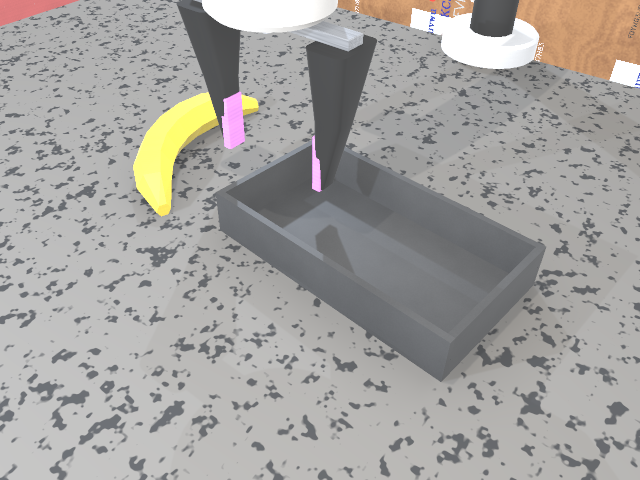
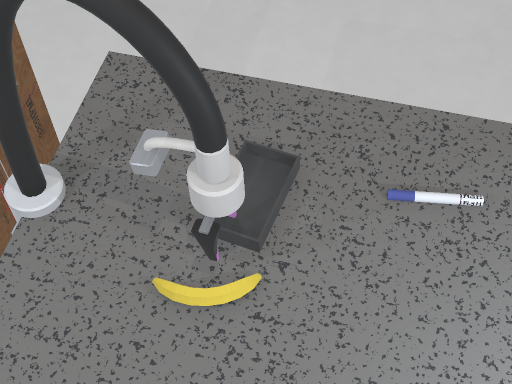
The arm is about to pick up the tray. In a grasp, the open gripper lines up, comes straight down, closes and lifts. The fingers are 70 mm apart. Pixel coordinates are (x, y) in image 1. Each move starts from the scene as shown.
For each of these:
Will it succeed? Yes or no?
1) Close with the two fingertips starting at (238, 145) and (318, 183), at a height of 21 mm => Yes
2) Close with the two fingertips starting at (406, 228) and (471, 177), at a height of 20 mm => Yes
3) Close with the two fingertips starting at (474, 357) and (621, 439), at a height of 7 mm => No
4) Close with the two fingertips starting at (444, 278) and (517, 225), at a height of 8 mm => Yes
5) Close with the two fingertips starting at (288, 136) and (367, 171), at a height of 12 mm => No
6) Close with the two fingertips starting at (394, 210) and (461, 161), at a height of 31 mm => No
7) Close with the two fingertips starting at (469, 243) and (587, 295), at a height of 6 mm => No
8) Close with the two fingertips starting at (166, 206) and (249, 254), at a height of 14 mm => No
